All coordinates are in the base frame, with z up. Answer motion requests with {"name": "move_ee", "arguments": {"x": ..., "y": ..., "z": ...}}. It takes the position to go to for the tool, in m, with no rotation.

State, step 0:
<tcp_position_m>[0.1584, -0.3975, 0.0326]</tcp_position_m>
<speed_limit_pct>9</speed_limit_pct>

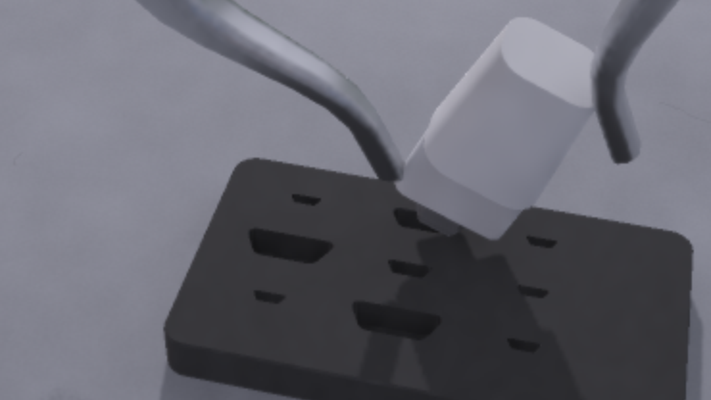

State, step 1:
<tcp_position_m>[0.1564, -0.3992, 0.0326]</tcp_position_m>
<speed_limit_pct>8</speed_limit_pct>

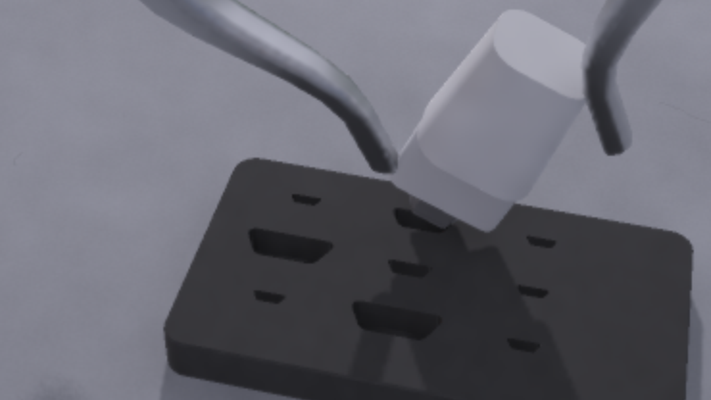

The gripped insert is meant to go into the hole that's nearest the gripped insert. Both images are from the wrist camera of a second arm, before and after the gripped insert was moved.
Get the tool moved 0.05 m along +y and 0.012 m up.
{"name": "move_ee", "arguments": {"x": 0.1564, "y": -0.3492, "z": 0.0446}}

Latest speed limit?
8%
